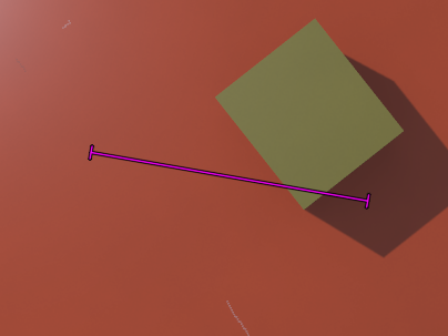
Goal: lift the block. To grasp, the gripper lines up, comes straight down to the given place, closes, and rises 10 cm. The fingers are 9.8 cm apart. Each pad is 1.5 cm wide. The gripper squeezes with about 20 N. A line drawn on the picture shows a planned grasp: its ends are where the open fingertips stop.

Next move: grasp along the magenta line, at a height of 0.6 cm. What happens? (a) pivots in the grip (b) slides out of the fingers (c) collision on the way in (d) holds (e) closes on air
b
